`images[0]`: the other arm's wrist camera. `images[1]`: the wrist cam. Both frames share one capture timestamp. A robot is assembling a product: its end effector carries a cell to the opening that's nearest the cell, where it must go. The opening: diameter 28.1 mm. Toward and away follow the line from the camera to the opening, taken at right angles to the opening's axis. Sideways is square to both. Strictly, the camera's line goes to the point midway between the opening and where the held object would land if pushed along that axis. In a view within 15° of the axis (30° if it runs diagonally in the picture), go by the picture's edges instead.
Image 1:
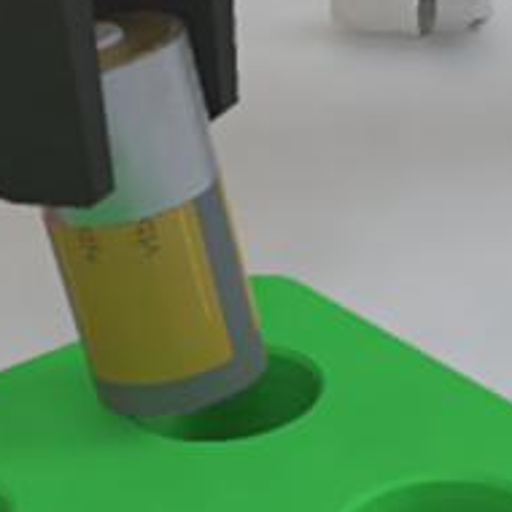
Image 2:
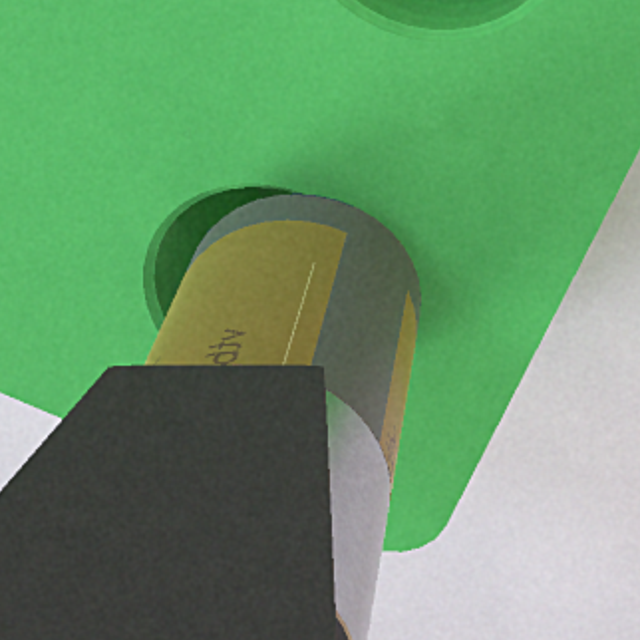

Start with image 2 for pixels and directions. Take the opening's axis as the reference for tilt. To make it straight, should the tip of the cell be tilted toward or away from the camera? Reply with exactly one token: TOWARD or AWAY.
TOWARD
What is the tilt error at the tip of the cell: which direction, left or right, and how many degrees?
Left, 6°
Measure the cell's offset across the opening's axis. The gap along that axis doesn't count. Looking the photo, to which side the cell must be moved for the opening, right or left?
Left
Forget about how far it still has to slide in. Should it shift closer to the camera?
No
